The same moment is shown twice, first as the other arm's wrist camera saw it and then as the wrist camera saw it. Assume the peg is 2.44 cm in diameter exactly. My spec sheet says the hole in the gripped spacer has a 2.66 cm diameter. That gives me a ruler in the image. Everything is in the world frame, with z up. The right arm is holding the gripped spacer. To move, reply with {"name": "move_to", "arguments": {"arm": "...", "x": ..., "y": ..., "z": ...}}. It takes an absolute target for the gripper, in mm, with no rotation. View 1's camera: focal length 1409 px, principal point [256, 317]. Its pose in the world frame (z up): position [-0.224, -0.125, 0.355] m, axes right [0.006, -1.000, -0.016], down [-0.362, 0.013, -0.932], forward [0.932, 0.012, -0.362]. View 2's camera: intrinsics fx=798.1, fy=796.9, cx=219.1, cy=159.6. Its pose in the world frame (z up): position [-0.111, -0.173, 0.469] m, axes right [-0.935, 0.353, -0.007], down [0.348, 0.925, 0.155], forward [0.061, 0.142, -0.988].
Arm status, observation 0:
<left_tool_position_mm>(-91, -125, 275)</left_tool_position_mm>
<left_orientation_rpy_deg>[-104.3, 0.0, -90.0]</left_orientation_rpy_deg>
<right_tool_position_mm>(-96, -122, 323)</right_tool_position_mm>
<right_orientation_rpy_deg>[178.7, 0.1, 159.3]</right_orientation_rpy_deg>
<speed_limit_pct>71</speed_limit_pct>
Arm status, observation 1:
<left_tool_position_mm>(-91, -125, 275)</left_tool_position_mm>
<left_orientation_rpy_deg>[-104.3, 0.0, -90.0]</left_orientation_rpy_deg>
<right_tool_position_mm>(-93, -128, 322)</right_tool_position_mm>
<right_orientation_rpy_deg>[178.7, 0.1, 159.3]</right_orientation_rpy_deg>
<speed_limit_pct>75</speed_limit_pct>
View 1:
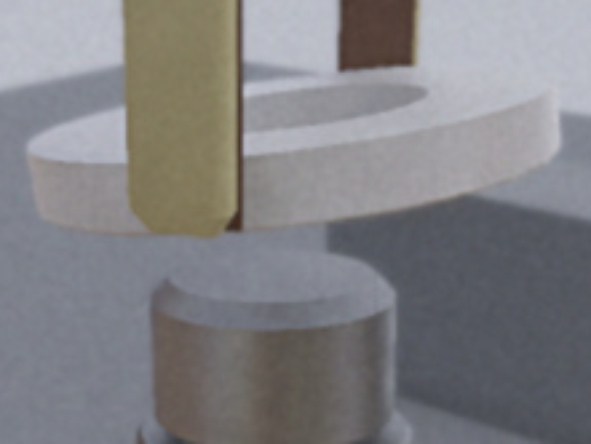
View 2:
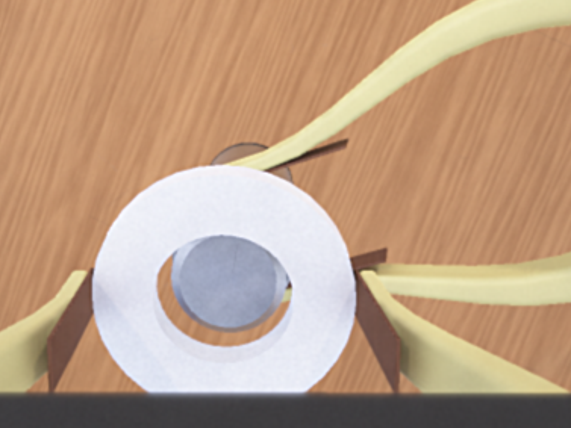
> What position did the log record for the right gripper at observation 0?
(-96, -122, 323)

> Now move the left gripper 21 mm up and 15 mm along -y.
{"name": "move_to", "arguments": {"arm": "left", "x": -91, "y": -140, "z": 296}}
